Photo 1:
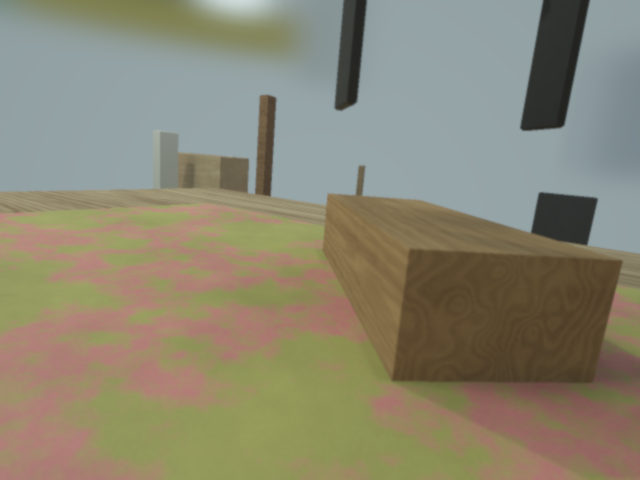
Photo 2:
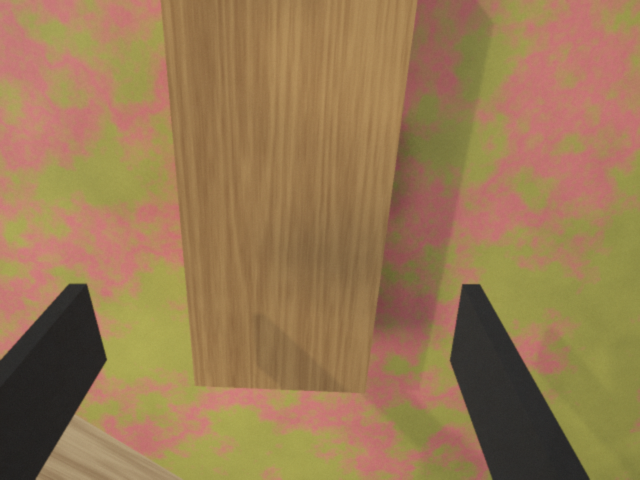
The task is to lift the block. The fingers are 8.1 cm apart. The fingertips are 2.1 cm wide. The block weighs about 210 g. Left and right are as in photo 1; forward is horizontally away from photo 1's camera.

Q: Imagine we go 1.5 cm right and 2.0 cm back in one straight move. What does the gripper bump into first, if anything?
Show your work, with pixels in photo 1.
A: Path of the gripper's tip: (447, 119) to (509, 117)
Height above the table: 7.8 cm to 7.8 cm
Nothing is in the way.
Answer: Nothing
